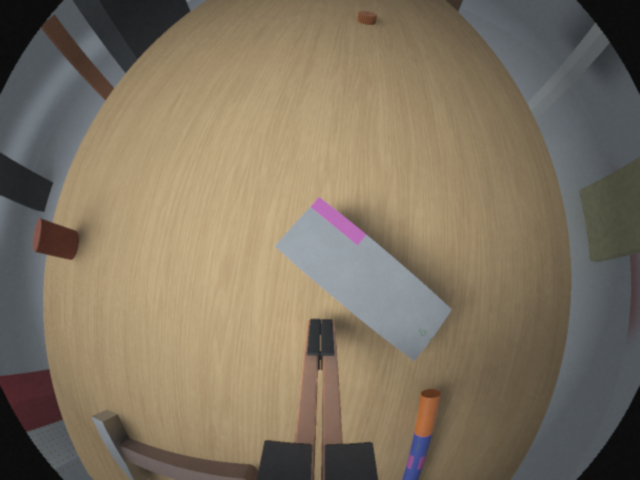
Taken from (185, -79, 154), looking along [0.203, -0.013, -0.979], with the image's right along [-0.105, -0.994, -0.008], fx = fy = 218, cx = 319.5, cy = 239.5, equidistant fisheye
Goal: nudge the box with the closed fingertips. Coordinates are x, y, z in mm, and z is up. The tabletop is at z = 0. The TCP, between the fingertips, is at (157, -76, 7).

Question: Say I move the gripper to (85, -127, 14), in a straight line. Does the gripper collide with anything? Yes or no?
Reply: No

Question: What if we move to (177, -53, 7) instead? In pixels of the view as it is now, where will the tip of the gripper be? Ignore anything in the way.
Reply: (284, 300)
